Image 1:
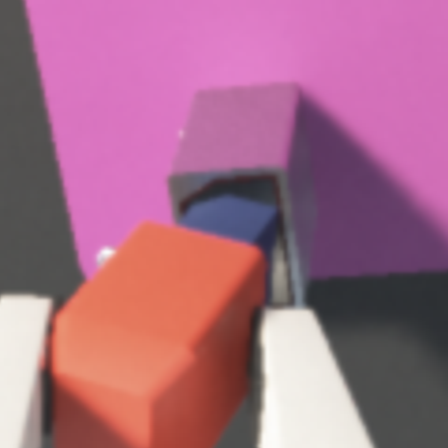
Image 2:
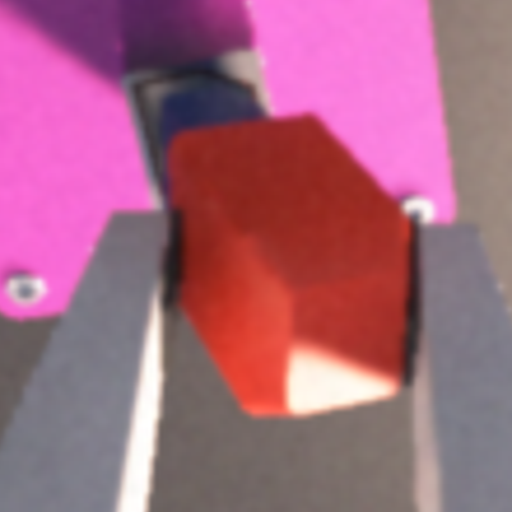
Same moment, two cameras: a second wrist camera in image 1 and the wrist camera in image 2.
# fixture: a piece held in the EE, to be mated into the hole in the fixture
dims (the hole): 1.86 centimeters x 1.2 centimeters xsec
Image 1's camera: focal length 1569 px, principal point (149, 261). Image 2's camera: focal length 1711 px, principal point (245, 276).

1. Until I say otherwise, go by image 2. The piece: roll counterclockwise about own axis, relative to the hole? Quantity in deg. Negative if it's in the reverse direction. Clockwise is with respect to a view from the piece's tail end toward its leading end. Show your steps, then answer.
Across its leading end, its midline runs from (161, 168) to (258, 153)
Matched to the hole, that would run from (162, 177) to (257, 144)
So it's rolled about 11° clockwise
Answer: -11
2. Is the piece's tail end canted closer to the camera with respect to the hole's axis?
Yes
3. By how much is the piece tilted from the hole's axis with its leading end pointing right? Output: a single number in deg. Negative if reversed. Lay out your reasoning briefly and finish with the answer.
Leading end at (210, 160)
30 mm back along its center line: (311, 293)
If it were straight, that would be at (230, 320)
The difference has a component of 83.5 px right
At about 10.27 px/mm, that's 83.5 / 10.27 = 8.1 mm
Its tail end leans asin(8.1 / 30) = 16° that way, so its leading end points left
Answer: -16
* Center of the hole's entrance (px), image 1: (236, 245)
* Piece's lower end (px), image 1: (233, 256)
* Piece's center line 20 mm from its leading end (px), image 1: (170, 339)
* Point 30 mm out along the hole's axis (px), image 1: (208, 371)
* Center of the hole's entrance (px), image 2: (208, 147)
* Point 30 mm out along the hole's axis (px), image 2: (226, 302)
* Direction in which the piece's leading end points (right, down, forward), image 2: [-0.34, -0.49, 0.80]
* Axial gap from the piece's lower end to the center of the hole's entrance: 2.9 mm
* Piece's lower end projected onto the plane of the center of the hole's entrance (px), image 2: (209, 147)
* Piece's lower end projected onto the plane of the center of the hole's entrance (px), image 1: (235, 245)
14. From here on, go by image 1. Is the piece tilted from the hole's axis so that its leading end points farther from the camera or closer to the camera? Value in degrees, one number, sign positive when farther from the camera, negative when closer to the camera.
-6
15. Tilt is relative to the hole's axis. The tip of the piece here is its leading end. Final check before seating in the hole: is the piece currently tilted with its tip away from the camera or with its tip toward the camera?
It is tilted with its tip 6° toward the camera.
